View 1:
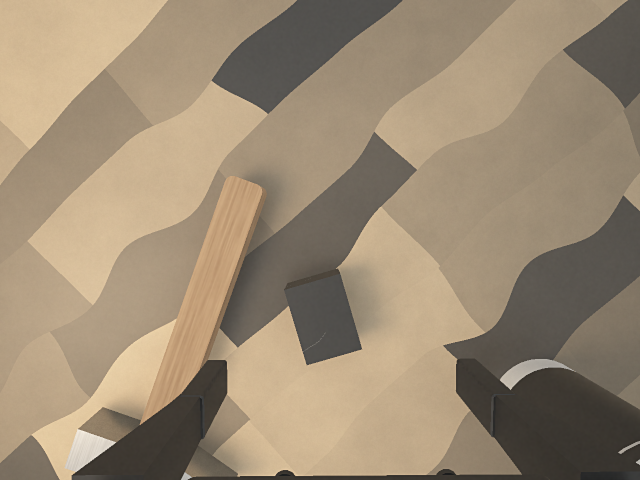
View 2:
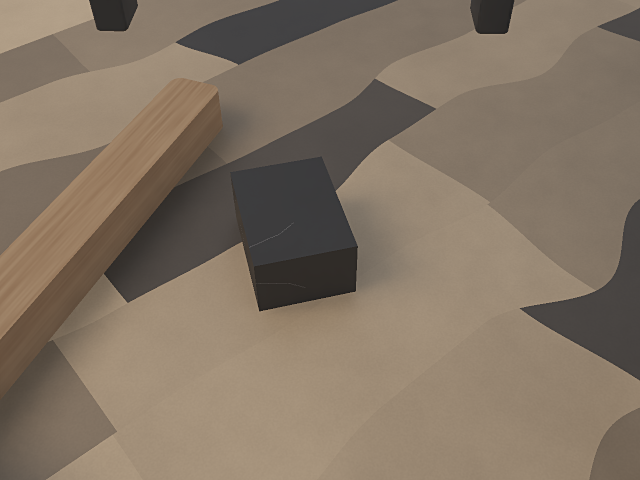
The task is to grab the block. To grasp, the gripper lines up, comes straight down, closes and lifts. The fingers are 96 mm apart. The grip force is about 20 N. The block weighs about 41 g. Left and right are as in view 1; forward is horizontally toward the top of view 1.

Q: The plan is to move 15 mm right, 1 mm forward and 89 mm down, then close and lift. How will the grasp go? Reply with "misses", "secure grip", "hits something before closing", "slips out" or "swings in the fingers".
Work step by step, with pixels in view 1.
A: Open fingertips: (283, 318) and (428, 317)
Their height above the table: 12 mm
Way in: clear.
The fingers overlap it by 13 mm from their tips.
Width at the pads: 38 mm
Once gripped, the pads press on it about 5° from head-on.
Weight: about 41 g
Center of mass: (323, 314), 2 mm horizontally from the middle of where it's gripped
The pads can hold that.
Answer: secure grip
